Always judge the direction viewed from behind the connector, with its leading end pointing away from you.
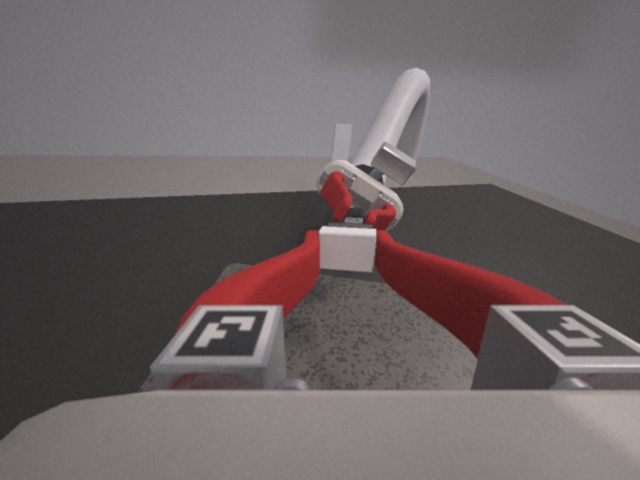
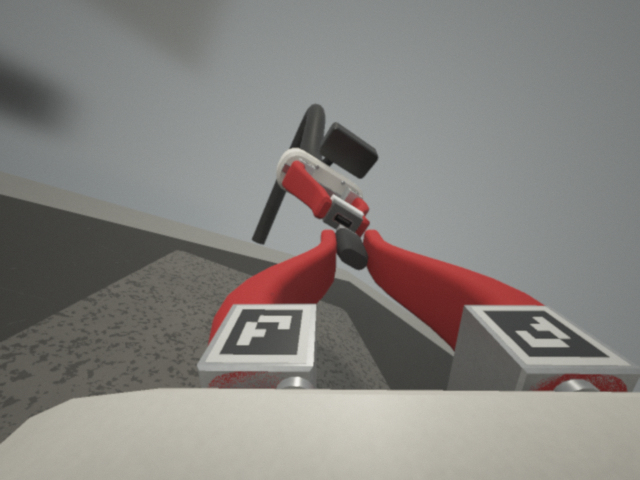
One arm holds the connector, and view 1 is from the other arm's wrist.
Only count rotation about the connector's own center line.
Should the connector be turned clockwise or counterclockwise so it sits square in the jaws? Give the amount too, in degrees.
31° counterclockwise
